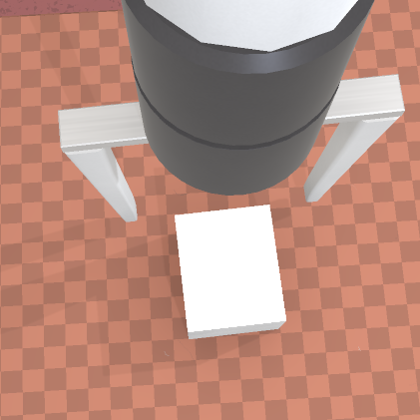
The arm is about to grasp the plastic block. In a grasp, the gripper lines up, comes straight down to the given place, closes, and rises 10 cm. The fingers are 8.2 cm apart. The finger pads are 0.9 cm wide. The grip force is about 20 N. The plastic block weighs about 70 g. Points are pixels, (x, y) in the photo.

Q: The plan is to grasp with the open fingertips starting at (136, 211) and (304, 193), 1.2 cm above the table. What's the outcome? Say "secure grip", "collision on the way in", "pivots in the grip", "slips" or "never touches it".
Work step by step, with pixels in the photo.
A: Way in: clear.
Between the pads: nothing. They close 0.5 cm to the side of it.
Answer: never touches it
